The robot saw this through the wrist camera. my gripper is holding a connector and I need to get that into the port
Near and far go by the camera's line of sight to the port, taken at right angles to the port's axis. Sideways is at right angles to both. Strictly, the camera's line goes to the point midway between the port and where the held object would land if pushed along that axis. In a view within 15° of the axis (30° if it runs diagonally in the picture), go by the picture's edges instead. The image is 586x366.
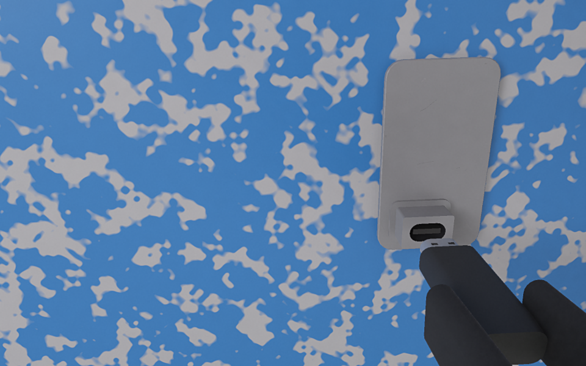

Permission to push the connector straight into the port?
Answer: Yes. It's lined up and straight, so guide it straight in.
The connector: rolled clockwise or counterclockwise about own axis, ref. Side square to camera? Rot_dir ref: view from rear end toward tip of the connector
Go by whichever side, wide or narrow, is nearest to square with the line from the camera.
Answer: Clockwise
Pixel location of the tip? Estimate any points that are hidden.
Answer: [437, 246]
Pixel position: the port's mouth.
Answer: [427, 232]
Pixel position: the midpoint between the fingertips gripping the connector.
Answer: [486, 313]
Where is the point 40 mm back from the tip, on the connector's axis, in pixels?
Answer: [501, 335]
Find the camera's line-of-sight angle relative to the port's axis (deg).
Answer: 33 degrees
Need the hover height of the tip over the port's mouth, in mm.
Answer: 10 mm
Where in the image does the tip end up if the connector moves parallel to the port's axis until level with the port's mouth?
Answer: [427, 232]
